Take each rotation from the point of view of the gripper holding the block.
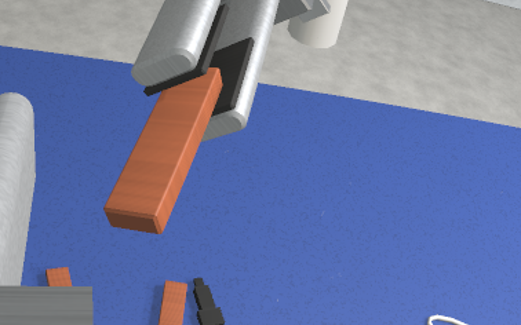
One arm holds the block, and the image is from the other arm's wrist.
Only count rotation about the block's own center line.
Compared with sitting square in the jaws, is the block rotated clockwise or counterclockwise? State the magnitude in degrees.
25° counterclockwise
